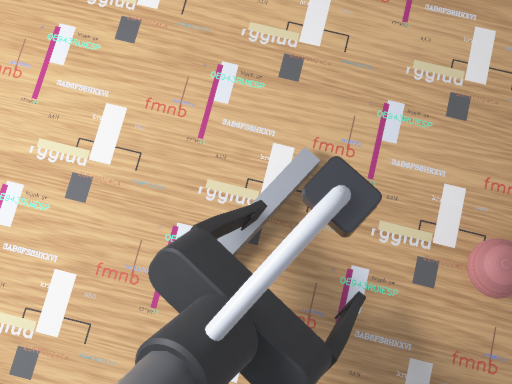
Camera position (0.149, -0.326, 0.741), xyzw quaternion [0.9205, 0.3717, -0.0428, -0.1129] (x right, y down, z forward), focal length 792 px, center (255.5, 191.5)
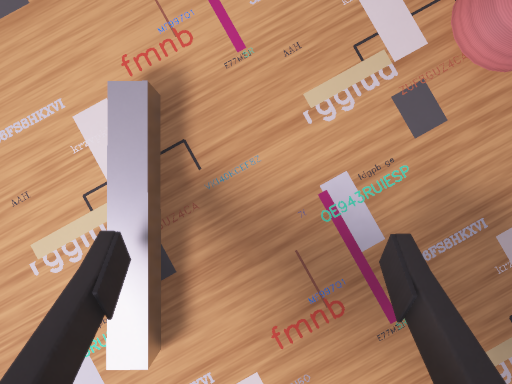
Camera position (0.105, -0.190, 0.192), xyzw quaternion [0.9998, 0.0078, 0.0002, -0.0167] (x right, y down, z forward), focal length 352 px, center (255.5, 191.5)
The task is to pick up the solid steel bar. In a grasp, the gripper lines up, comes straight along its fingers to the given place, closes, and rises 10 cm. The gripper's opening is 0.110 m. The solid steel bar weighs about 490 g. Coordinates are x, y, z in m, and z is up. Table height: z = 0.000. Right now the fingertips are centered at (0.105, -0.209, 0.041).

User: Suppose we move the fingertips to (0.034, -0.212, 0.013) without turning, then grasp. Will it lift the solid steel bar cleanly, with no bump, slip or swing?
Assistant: Yes

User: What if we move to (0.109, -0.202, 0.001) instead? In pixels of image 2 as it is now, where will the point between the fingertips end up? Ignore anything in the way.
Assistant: (263, 226)

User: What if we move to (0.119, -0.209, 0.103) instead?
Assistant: (312, 278)

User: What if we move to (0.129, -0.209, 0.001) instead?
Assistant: (300, 238)

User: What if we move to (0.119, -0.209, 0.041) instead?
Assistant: (289, 247)

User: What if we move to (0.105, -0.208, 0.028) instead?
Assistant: (254, 241)

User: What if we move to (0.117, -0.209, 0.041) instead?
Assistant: (283, 247)
